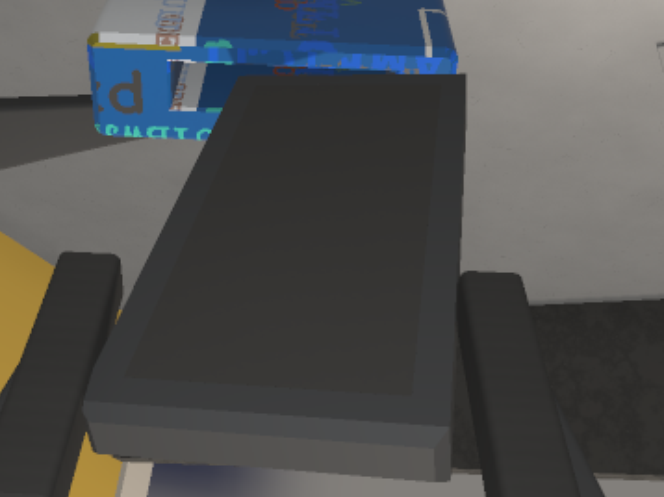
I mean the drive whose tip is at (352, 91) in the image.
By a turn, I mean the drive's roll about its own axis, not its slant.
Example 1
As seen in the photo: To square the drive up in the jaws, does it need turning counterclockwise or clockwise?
clockwise
